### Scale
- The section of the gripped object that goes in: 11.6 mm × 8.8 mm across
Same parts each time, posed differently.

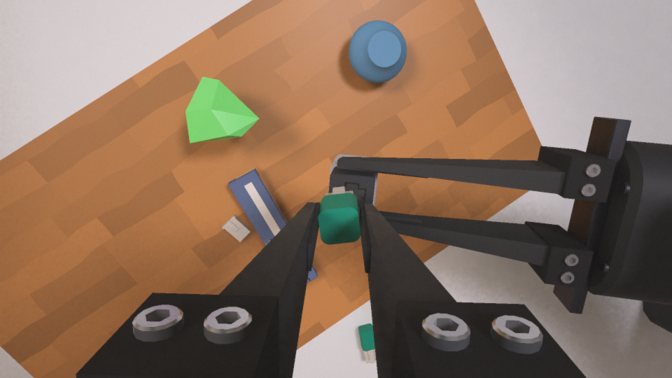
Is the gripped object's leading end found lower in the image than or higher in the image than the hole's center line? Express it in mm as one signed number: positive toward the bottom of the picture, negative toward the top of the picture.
-0.6

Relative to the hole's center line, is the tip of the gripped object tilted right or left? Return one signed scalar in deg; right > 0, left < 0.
-4

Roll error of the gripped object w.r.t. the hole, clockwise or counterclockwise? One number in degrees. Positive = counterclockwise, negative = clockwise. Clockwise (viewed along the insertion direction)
+11

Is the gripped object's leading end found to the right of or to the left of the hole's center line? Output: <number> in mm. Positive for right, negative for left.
-4.2

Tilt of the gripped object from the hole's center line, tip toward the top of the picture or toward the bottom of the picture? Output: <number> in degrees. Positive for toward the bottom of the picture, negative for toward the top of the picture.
0
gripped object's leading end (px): (340, 199)

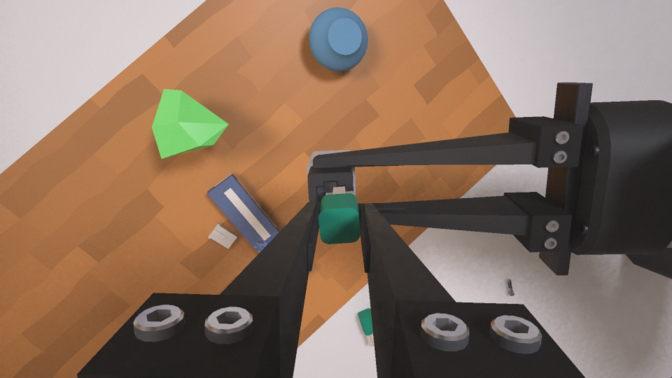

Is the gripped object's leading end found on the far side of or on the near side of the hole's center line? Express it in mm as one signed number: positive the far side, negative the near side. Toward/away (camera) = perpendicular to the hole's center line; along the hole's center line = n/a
-0.1

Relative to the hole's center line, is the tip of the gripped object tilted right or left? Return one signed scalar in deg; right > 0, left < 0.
+1

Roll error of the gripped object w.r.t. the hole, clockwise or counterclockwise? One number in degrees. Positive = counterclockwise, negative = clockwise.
+2

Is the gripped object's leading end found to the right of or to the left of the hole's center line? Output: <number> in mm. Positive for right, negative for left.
+4.1

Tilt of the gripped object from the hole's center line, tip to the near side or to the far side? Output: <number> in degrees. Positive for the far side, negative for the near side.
+2
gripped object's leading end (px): (340, 199)

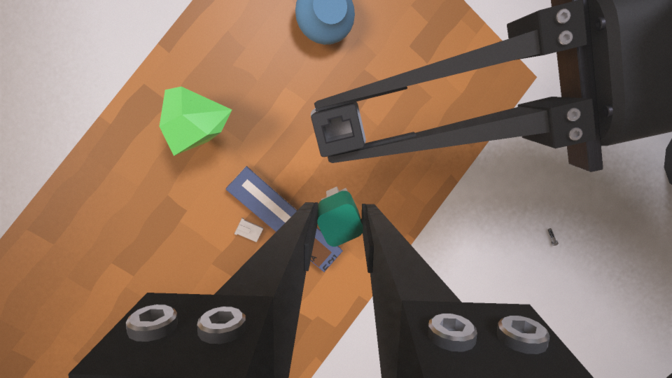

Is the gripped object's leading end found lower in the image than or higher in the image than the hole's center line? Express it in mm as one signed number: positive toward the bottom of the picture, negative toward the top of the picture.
+28.3

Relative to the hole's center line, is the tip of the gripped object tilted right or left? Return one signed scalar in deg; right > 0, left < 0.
-3

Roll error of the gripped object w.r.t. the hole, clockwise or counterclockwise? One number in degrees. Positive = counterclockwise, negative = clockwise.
+11

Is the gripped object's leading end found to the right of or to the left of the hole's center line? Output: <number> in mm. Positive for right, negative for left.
-0.3

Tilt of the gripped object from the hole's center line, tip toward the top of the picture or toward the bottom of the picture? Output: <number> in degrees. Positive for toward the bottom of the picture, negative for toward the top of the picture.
+1
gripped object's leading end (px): (336, 200)
